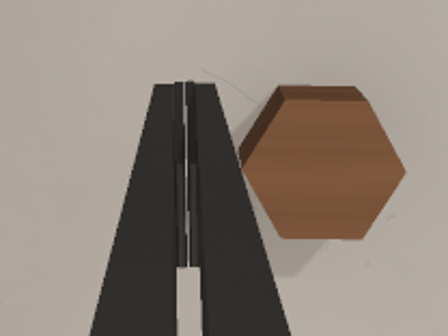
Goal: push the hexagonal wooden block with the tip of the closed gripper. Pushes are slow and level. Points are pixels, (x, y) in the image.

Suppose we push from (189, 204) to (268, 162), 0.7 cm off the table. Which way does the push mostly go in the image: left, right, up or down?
right

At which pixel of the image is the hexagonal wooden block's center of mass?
(319, 160)

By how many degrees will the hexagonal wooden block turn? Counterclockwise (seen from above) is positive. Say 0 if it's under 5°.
-18
